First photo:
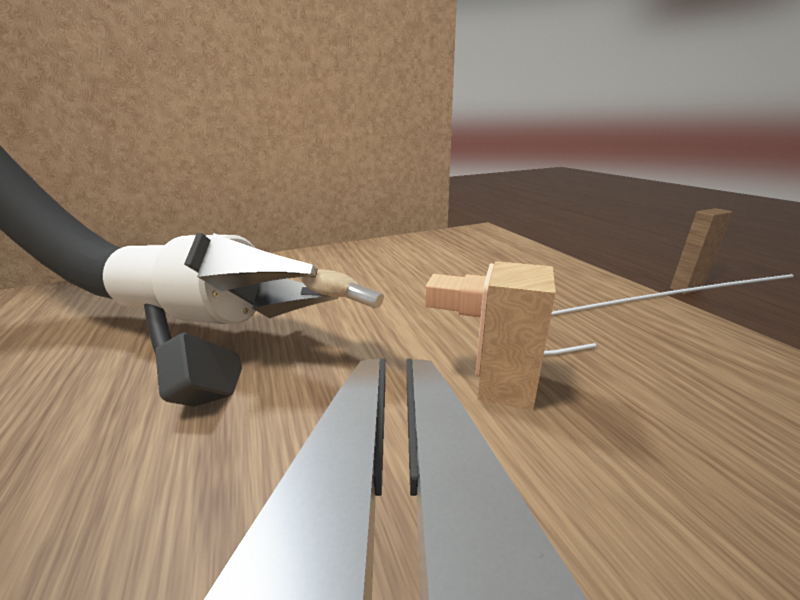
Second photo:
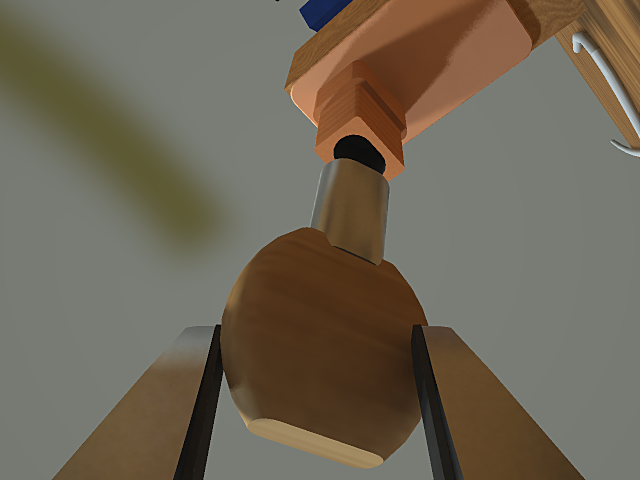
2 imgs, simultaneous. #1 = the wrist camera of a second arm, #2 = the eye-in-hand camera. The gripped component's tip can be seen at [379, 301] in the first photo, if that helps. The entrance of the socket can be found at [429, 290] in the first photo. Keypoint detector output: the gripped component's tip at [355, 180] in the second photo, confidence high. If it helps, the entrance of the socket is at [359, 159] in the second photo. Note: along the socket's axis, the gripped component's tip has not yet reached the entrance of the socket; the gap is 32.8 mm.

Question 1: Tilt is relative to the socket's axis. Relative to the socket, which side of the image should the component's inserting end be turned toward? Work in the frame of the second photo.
Left
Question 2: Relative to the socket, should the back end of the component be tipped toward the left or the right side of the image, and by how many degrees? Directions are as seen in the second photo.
Toward the right side, 5 degrees
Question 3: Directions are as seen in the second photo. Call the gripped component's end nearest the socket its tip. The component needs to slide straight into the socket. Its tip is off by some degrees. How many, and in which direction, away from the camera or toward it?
12 degrees, toward the camera.
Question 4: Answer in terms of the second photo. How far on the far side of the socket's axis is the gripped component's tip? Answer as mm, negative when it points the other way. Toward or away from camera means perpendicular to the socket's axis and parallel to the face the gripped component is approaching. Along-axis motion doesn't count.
-13.1
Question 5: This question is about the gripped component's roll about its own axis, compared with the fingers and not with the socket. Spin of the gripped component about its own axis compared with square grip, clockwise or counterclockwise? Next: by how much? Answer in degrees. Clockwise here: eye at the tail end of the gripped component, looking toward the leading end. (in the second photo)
clockwise, 27°
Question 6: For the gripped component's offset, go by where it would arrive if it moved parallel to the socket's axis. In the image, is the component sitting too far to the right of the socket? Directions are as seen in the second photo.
No
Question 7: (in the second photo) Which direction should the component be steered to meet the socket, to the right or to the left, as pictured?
It should be steered to the right.
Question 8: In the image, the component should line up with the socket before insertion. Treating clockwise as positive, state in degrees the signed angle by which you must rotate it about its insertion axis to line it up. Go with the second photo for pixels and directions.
+20°
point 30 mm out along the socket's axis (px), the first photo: [387, 285]
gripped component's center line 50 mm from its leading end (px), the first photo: [318, 278]
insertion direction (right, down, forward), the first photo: [0.95, 0.12, -0.29]
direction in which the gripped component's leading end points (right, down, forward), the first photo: [0.90, 0.34, -0.28]
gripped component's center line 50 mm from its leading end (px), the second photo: [323, 395]
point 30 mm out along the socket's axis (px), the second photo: [358, 222]
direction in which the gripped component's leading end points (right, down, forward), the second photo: [0.14, -0.75, 0.65]
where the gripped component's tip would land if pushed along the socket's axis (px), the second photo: [357, 115]
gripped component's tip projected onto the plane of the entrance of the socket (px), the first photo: [425, 307]
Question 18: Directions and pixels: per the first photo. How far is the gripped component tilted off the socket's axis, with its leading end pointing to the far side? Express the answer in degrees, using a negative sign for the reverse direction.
0
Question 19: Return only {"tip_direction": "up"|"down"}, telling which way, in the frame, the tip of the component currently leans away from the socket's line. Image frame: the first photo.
{"tip_direction": "down"}
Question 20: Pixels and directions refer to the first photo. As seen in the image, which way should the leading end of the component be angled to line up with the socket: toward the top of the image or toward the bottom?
top
